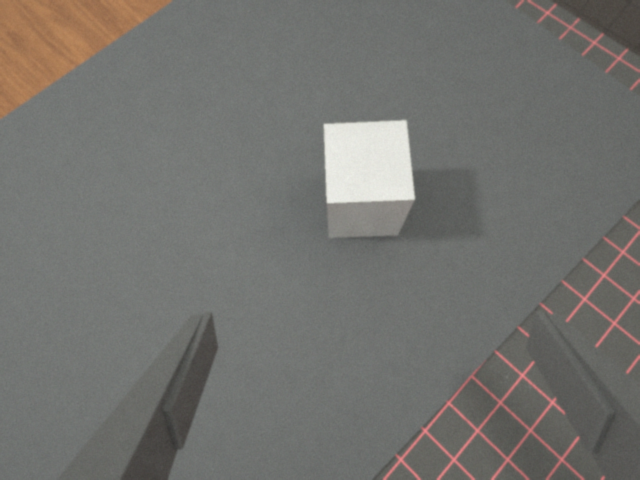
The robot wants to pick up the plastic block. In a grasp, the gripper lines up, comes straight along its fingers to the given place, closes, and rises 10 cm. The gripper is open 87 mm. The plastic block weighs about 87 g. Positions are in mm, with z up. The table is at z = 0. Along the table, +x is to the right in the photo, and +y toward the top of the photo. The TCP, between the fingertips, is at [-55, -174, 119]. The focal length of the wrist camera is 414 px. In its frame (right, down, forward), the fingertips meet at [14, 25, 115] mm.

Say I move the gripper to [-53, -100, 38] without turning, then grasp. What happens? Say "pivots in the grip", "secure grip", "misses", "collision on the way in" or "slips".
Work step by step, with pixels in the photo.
Open fingertips: [272, 197] and [440, 195]
Their height above the table: 38 mm
Way in: clear.
The fingers overlap it by 19 mm from their tips.
Width at the pads: 41 mm
Once gripped, the pads press on it head-on.
Weight: about 87 g
Center of mass: [364, 184]
The pads can hold that.
Answer: secure grip

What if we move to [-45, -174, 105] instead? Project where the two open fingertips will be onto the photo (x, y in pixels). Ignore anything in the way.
[259, 333] and [541, 333]
